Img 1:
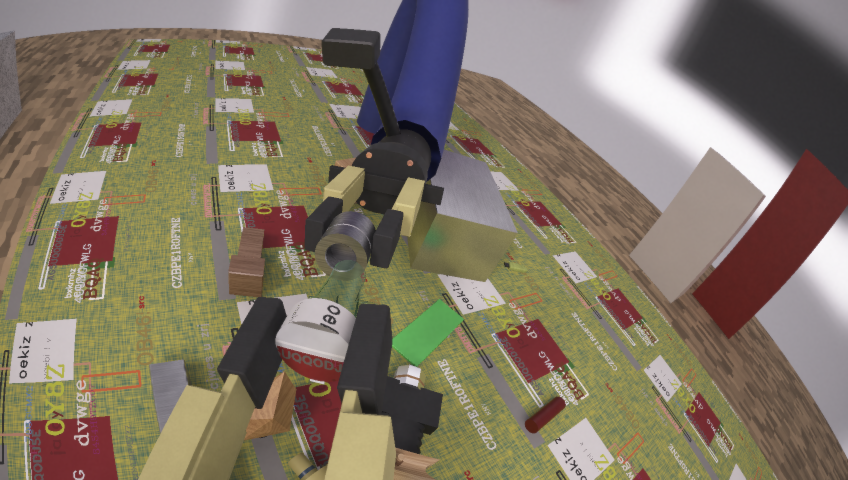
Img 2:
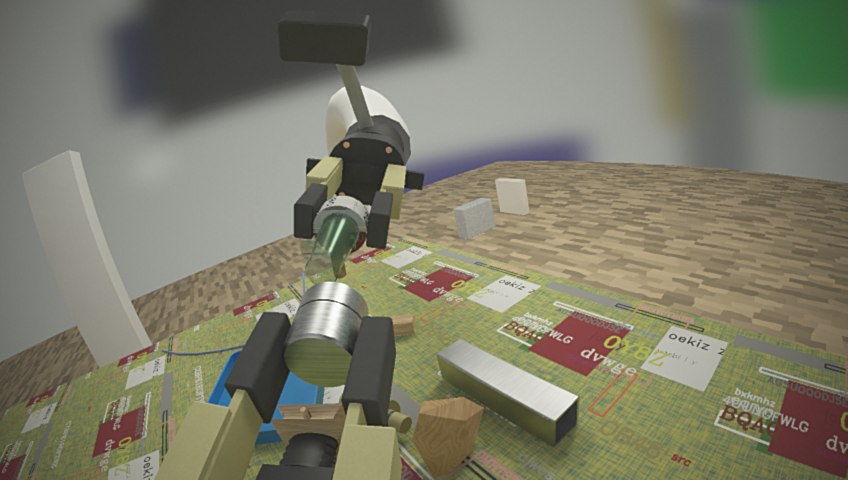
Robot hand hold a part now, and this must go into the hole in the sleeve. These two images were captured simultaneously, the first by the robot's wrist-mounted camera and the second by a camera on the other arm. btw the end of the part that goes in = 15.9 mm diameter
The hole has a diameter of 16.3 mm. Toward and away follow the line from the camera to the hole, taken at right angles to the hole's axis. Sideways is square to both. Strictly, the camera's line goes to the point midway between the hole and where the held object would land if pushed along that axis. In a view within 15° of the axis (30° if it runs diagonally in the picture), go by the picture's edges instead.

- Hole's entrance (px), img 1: (340, 258)
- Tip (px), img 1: (349, 273)
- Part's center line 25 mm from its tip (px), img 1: (335, 305)
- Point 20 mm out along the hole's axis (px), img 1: (330, 278)
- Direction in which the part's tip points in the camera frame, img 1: [0.08, -0.46, 0.89]
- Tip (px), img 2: (321, 272)
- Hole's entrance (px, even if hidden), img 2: (334, 309)
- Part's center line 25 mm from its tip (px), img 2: (333, 245)
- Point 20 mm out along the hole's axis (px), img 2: (342, 281)
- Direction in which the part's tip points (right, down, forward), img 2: [-0.01, 0.49, -0.87]
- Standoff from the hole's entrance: 20.0 mm
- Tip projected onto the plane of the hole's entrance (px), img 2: (310, 300)
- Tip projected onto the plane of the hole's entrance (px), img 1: (358, 253)
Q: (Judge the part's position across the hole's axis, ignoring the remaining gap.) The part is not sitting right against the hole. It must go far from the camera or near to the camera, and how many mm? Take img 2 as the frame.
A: Far from the camera, by 0.9 mm.
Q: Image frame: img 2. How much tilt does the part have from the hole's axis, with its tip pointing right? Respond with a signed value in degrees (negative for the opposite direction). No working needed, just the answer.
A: -1.4
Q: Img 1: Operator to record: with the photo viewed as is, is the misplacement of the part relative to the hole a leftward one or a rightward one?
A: Rightward
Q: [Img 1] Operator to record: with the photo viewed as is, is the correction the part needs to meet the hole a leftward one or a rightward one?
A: Leftward
